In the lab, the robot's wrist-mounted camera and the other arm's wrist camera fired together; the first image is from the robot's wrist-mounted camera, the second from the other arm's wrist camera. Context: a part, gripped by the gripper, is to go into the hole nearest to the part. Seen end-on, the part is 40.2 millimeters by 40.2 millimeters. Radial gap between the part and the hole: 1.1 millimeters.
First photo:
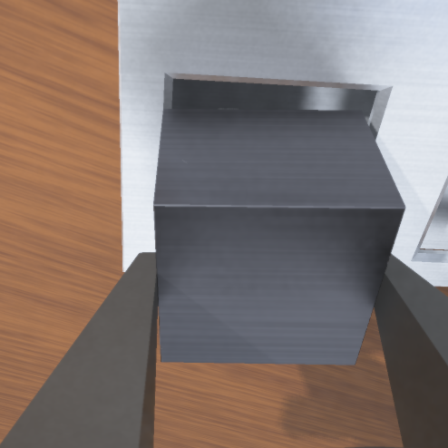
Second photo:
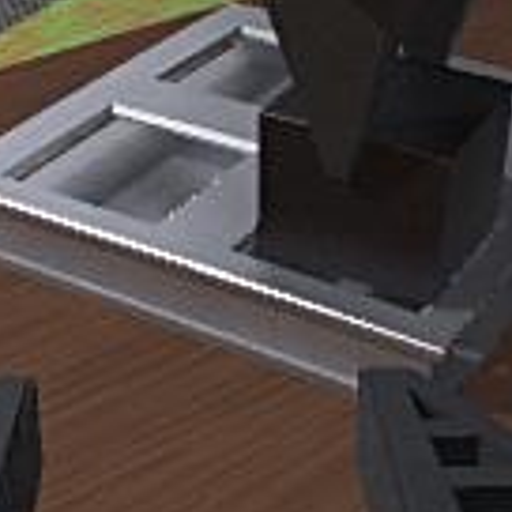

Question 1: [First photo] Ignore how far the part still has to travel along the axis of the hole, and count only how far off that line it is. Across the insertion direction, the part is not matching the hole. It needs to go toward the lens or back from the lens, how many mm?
Toward the lens, 2.2 mm.
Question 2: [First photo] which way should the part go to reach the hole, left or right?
right
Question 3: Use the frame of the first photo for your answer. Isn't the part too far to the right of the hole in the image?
No
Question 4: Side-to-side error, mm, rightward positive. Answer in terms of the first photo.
-2.4 mm
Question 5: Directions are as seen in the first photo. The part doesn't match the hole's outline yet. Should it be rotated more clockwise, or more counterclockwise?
It should be rotated more clockwise.
